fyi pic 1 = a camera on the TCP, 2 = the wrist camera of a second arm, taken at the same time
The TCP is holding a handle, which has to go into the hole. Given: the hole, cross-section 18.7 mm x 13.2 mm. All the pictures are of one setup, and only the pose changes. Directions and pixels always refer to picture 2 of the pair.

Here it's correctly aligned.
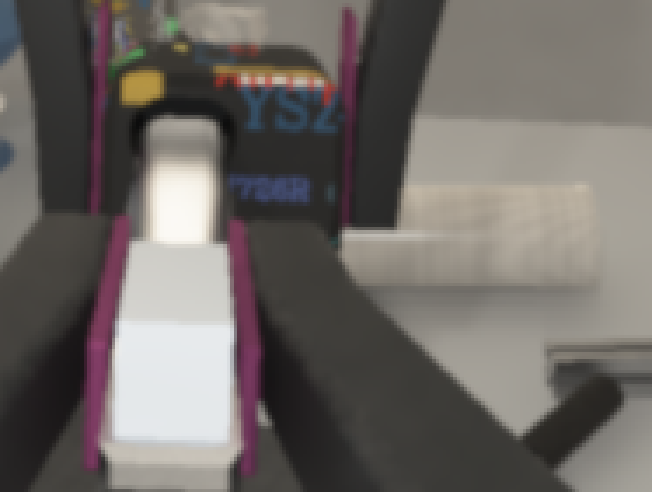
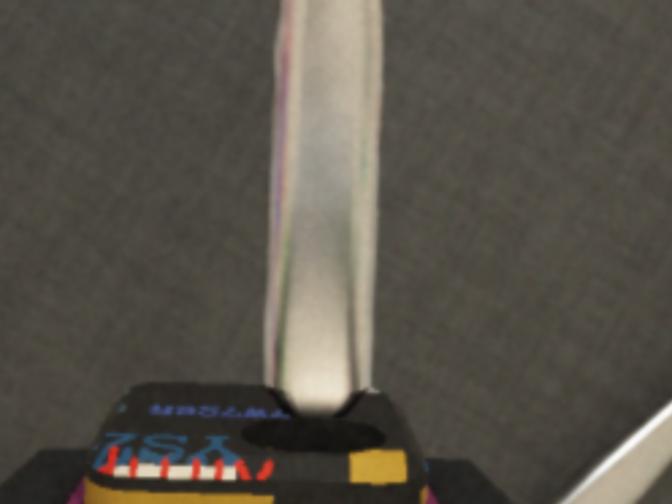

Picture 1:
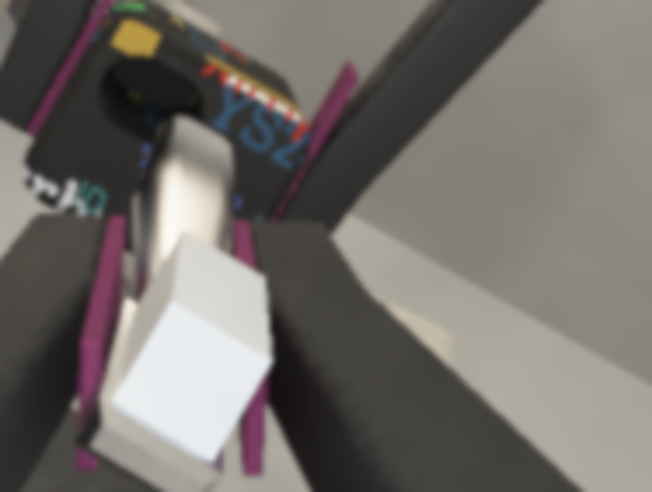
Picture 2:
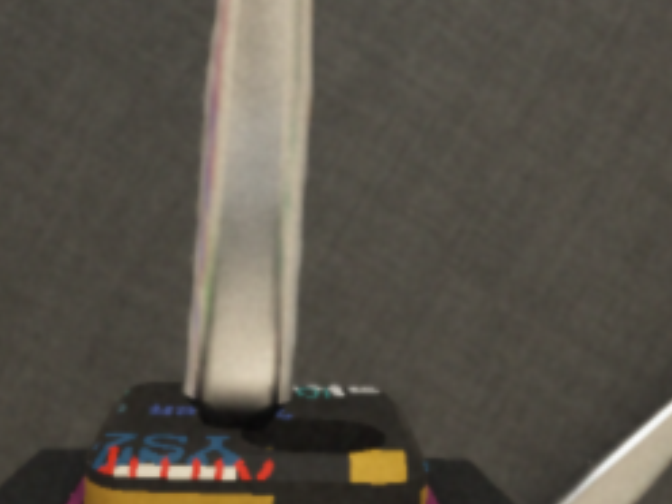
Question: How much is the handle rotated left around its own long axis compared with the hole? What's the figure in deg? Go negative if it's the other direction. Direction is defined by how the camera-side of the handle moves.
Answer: 0.7

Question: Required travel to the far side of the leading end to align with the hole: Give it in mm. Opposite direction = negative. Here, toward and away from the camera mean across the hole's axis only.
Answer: -3

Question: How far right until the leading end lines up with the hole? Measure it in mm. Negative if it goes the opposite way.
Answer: 10

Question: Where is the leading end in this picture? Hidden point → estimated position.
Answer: [235, 423]

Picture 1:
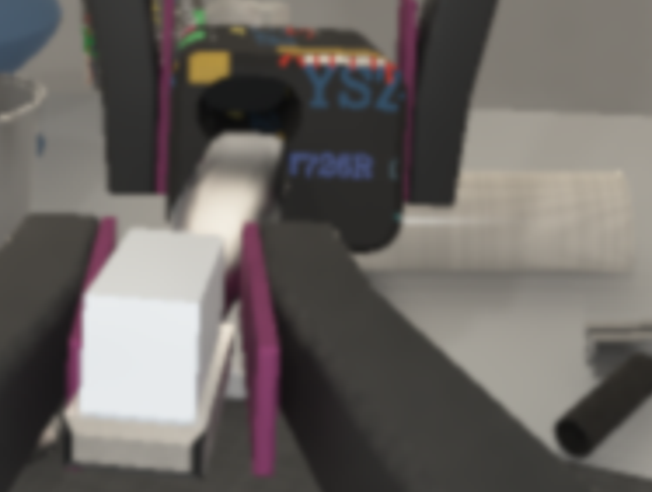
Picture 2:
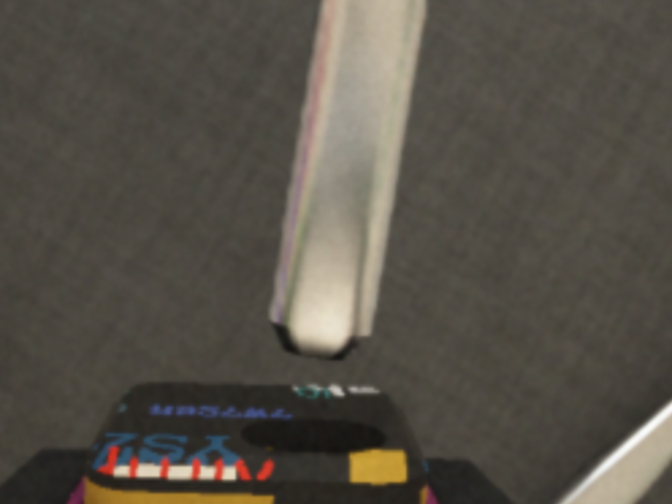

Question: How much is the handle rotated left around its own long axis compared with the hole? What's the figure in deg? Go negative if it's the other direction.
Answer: 0.0

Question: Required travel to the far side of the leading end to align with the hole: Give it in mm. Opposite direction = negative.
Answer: -5

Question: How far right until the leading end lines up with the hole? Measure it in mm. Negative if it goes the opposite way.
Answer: 0

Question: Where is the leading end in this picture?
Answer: [314, 352]

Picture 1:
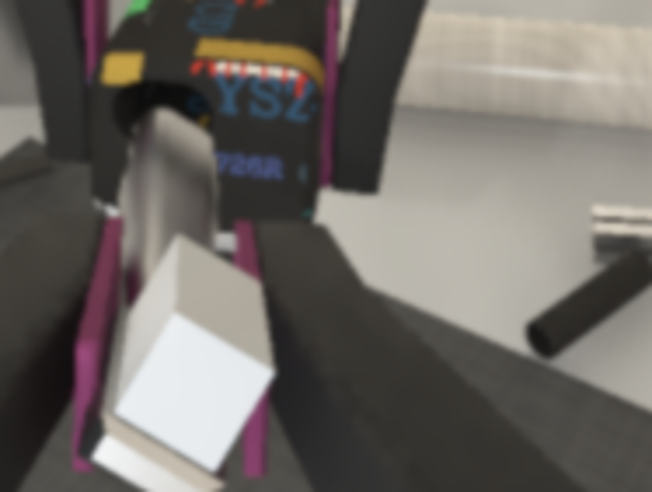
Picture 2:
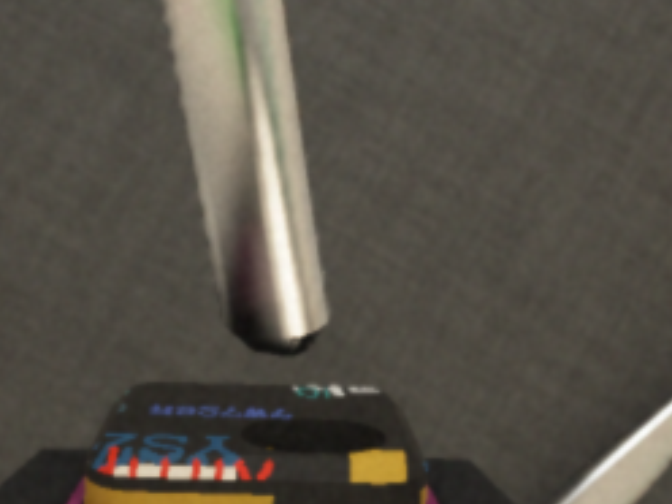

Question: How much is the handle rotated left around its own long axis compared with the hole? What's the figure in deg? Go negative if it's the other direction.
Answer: 28.8

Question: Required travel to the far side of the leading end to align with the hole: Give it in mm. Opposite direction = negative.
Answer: 3

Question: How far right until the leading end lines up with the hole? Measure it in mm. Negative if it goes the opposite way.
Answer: 5

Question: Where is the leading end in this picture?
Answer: [279, 342]

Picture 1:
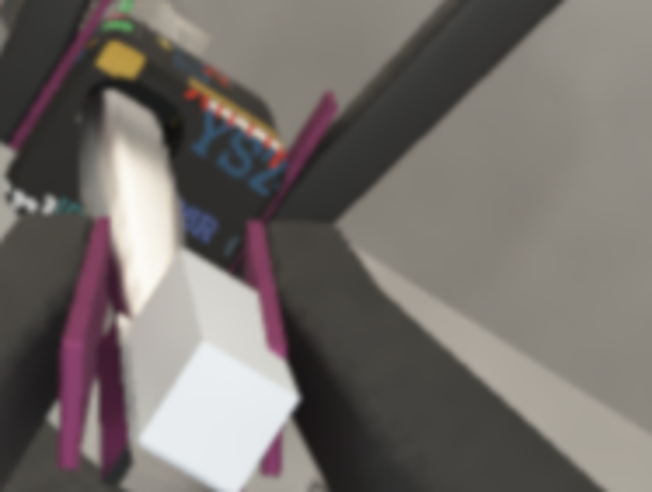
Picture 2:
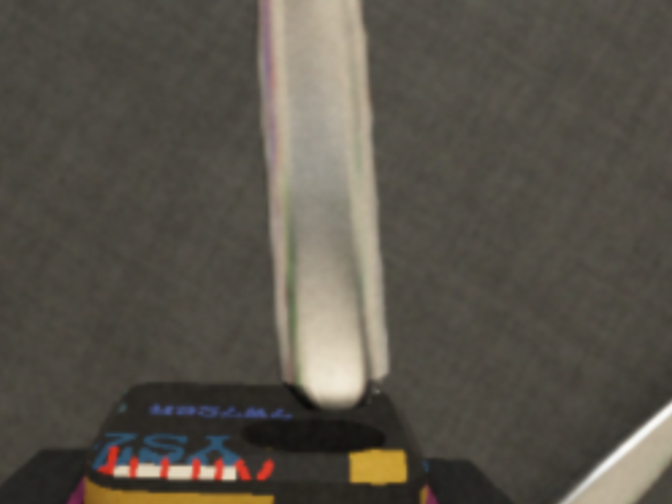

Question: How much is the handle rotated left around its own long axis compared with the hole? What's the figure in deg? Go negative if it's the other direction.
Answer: 0.7

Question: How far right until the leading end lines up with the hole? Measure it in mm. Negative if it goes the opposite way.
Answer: -3

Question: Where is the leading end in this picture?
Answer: [335, 403]
